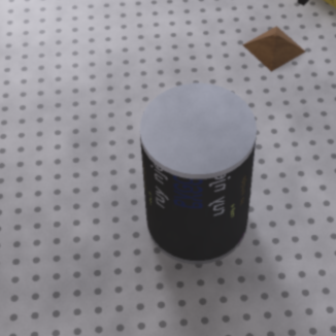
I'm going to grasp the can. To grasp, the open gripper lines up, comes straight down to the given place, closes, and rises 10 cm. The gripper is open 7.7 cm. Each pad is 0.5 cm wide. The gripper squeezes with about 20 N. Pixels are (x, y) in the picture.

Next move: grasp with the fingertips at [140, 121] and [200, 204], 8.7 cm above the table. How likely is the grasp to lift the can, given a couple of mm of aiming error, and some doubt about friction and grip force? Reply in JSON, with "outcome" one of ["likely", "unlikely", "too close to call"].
{"outcome": "too close to call"}
